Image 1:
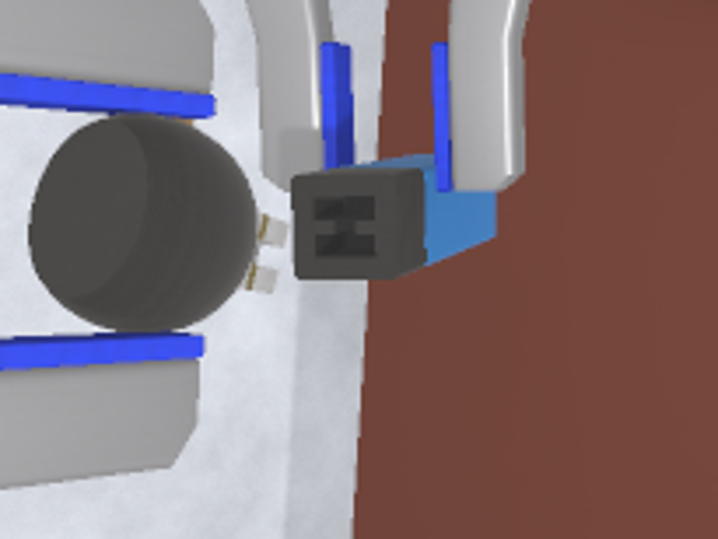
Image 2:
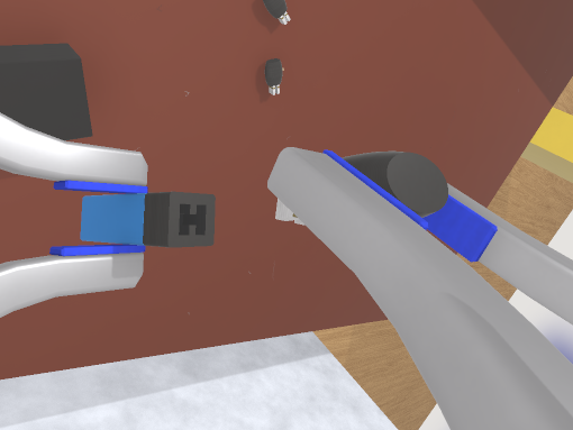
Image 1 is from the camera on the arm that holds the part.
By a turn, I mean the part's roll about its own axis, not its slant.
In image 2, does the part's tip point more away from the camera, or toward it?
away
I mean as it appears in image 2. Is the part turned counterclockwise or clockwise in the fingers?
clockwise
